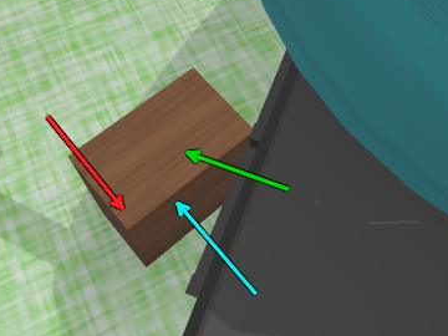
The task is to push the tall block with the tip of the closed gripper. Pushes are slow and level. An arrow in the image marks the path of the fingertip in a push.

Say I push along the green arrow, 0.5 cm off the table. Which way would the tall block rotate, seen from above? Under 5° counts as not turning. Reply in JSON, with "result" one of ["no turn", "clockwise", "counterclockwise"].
{"result": "counterclockwise"}
